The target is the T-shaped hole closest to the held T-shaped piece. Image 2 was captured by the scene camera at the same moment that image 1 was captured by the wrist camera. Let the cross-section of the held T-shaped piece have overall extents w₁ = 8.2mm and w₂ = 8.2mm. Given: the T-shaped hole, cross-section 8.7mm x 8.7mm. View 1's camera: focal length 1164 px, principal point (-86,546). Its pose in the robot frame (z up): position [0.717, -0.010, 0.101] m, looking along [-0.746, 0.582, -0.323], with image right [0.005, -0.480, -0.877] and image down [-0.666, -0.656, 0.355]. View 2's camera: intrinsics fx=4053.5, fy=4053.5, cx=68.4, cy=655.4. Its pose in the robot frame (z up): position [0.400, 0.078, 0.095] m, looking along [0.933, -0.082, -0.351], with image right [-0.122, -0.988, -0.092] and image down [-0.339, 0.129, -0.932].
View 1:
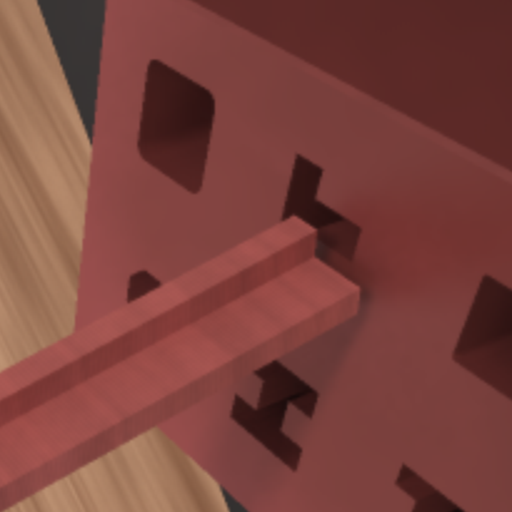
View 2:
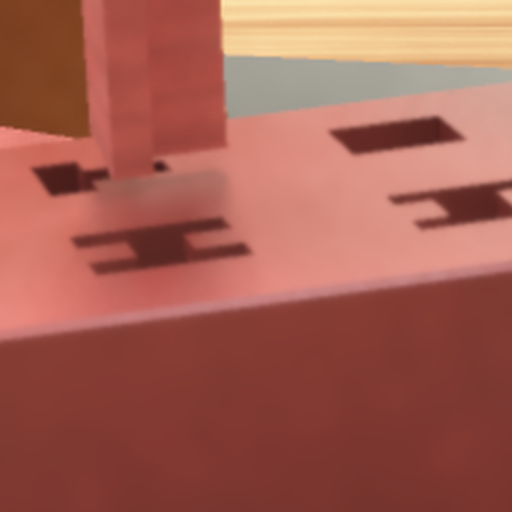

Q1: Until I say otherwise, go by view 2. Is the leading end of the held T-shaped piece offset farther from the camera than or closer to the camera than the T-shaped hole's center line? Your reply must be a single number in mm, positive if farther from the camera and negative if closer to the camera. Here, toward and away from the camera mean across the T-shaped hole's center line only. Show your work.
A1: View 2: leading end at (162,147), T-shaped hole at (104,173)
View 1: leading end at (324,277), T-shaped hole at (320,221)
Let g be the gap along the axis, d the offset away from view 2's camera, and s the offset to the right in view 2
s ≈ 4.0 mm
In view 2 it looks 1.3 mm out along the axis: 0.97 g + 0.24 d = 1.3
In view 1 it looks 0.9 mm out along the axis: 0.75 g - 0.51 d - 0.43 s = 0.9
Solving: g = 1.9 mm, d = -2.3 mm
=> -2.3

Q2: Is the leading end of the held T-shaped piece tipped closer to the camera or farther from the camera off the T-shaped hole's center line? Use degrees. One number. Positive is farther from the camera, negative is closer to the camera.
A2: 11

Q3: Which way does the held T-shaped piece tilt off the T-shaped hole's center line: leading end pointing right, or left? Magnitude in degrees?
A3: 2 deg left

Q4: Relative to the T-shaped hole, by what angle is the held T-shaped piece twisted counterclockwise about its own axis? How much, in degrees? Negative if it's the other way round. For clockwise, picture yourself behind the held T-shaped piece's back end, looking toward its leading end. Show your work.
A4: Across its leading end, its midline runs from (101,155) to (222,139)
Matched to the T-shaped hole, that would run from (101,155) to (222,139)
So it's rolled about 0°
=> 0

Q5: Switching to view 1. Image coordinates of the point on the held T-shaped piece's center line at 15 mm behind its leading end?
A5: (178,357)

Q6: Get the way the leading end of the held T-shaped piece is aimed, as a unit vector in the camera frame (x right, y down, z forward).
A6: [0.86, -0.48, 0.18]

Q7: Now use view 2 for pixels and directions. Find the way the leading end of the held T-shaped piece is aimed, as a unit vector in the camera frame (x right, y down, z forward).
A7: [0.06, 0.85, 0.52]

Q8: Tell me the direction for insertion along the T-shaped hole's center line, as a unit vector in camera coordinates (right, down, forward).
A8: [0.09, 0.93, 0.35]

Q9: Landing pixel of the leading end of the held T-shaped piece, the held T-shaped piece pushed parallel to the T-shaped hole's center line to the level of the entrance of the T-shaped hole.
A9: (164,176)

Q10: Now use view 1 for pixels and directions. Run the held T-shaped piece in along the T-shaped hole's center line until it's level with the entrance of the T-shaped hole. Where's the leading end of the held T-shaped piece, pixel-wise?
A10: (341,270)

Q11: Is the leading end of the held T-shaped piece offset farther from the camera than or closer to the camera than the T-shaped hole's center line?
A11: closer
